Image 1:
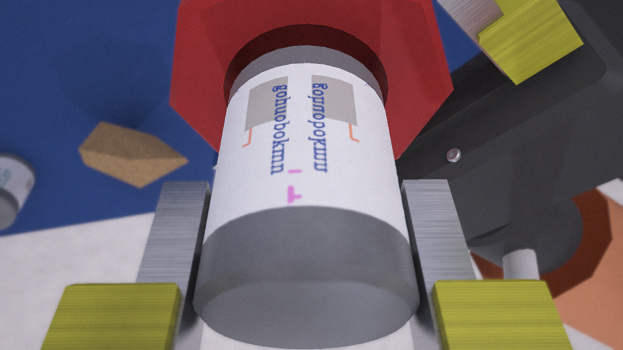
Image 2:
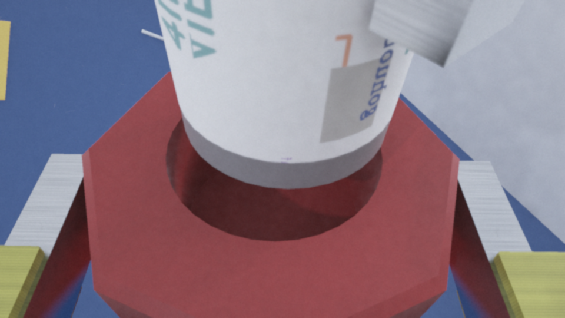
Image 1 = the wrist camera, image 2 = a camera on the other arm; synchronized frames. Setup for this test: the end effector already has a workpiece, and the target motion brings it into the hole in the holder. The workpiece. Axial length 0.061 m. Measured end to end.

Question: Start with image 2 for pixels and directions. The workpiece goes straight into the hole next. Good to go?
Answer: Yes. It's lined up and straight, so slide it straight in.
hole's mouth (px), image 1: x=306, y=98
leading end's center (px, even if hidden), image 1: x=305, y=107
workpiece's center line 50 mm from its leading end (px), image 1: x=306, y=266
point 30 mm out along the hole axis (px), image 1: x=306, y=174
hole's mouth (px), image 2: x=274, y=145
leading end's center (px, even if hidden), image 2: x=285, y=115
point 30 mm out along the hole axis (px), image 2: x=277, y=26
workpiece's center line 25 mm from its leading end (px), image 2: x=290, y=6
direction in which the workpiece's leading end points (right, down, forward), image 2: [-0.03, 0.66, 0.75]
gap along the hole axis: 7.6 mm
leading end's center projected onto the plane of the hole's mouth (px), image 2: x=284, y=139
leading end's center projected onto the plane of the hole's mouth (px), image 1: x=305, y=90
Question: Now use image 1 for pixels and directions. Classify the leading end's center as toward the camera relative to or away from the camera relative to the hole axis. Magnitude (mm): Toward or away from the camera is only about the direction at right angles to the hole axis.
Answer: toward, 3.1 mm
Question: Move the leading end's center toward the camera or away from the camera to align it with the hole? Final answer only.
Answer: away
